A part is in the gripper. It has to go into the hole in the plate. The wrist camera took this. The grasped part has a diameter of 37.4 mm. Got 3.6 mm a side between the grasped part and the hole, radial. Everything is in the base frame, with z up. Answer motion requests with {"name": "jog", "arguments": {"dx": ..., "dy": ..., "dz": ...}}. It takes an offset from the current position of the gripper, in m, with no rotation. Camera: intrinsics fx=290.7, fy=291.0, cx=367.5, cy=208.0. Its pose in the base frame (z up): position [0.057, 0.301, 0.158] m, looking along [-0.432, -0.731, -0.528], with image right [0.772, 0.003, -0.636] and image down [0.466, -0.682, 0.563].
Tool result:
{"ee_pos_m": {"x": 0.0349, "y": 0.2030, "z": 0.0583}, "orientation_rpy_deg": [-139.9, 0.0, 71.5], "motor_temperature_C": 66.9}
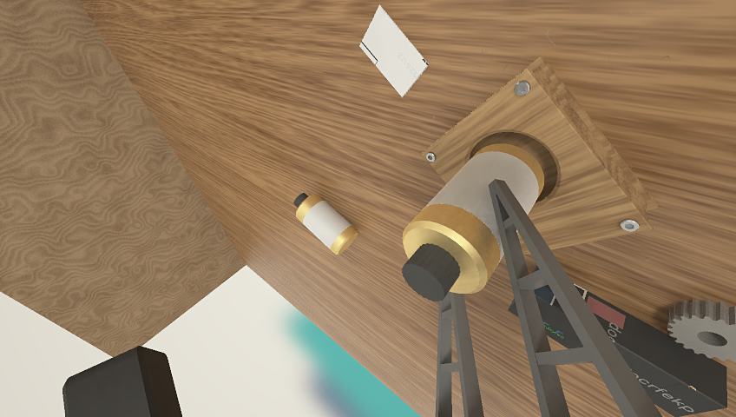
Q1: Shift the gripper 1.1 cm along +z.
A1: {"name": "jog", "arguments": {"dx": 0.0000, "dy": 0.0000, "dz": 0.0110}}
